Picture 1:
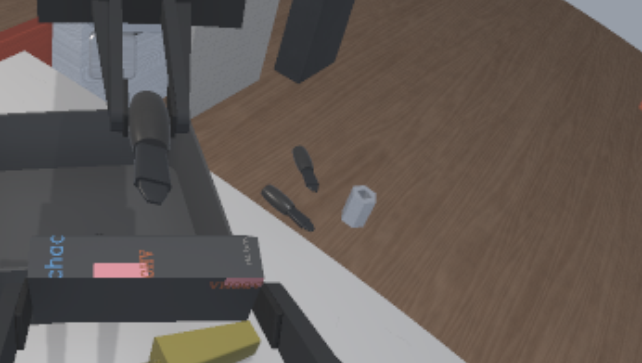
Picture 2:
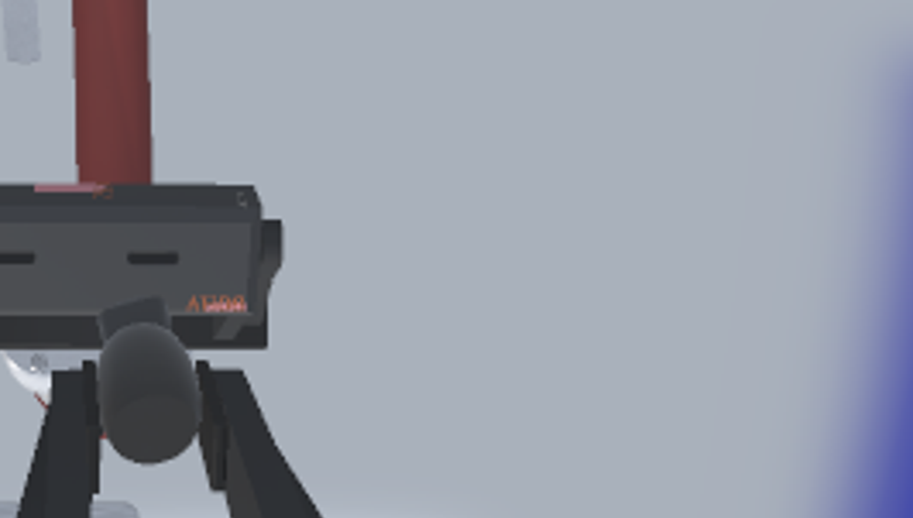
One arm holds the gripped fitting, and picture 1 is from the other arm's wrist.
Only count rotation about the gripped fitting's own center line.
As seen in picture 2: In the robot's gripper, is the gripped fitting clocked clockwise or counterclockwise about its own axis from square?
Counterclockwise
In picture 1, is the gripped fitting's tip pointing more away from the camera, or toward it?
Toward
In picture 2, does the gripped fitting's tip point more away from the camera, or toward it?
Away
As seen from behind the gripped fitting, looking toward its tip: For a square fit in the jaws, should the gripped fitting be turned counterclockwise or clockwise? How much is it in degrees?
16° clockwise
